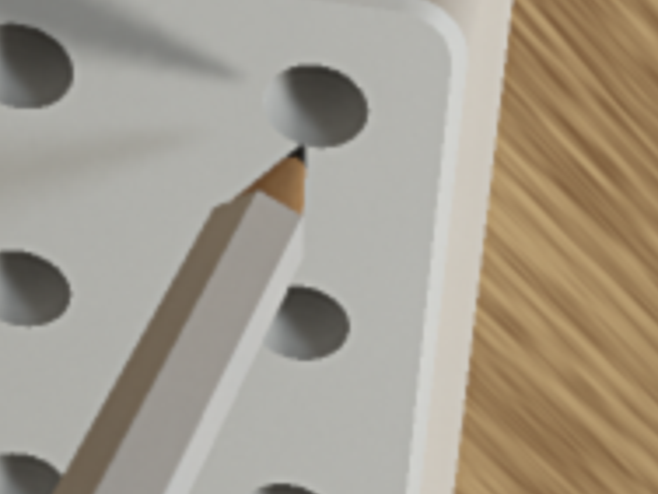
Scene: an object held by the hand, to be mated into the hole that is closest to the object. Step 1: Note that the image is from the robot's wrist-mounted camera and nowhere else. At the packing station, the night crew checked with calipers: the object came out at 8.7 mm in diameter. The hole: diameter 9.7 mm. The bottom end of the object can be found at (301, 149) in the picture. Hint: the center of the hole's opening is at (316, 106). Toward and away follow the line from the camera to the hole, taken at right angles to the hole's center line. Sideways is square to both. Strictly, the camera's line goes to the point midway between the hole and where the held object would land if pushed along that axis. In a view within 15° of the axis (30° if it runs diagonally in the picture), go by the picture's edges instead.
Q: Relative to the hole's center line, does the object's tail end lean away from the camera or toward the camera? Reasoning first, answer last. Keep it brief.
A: If it were straight, the object would be seen about 40° from end-on
It's seen about 36° from end-on
Its tail end leans 40 - 36 = 4° toward the camera, so its leading end points away from the camera
So: Toward
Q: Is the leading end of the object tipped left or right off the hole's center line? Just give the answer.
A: Right
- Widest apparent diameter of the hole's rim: 106 px
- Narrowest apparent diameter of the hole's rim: 82 px
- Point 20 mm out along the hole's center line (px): (265, 246)
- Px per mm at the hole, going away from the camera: 8.5
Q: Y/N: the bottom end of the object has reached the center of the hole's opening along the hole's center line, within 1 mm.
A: No
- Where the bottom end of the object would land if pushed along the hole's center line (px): (318, 102)
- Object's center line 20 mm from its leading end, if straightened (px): (248, 297)
